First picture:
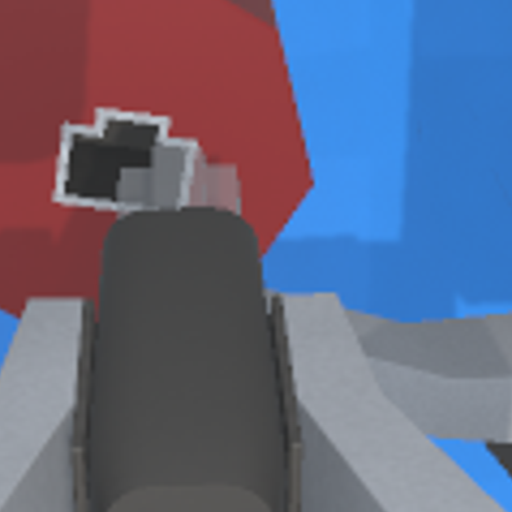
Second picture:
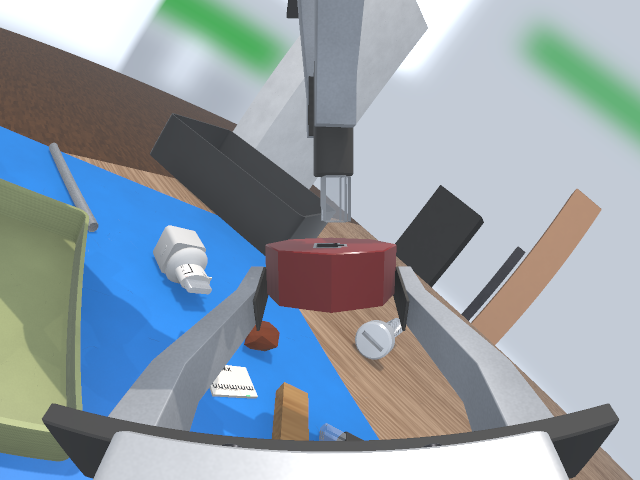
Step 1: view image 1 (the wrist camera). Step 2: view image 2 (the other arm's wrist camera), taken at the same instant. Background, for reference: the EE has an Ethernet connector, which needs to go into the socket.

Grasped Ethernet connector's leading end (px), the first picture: x=178, y=195
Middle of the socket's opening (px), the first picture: x=125, y=171
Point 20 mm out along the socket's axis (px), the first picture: x=121, y=258
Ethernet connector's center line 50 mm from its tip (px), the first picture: x=187, y=487
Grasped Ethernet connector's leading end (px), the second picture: x=333, y=221
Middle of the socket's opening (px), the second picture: x=327, y=245
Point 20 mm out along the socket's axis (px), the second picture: x=327, y=187
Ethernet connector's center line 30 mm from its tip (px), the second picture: x=332, y=131
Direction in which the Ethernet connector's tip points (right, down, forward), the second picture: [0.00, 0.99, 0.11]
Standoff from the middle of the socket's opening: 8.6 mm
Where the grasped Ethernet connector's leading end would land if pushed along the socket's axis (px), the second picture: x=333, y=247
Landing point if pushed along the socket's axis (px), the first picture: x=177, y=161
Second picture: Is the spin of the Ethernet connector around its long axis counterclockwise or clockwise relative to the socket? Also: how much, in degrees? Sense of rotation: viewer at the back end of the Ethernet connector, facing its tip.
Counterclockwise, 10 degrees
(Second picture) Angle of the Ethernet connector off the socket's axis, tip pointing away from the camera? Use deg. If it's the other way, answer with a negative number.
0
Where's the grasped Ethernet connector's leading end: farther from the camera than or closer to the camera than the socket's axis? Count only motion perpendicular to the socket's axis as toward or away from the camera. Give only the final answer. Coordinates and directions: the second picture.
Closer
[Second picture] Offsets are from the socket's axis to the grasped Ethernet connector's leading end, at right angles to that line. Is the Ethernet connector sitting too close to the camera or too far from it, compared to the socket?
Too close
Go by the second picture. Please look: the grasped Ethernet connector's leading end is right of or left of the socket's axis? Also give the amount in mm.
Right, 2.0 mm
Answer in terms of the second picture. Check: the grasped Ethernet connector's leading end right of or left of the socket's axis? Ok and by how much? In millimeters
Right, 2.0 mm
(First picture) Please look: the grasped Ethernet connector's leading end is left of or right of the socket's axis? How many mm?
Right, 5.6 mm
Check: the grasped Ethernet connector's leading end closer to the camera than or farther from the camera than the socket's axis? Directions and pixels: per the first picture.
Closer
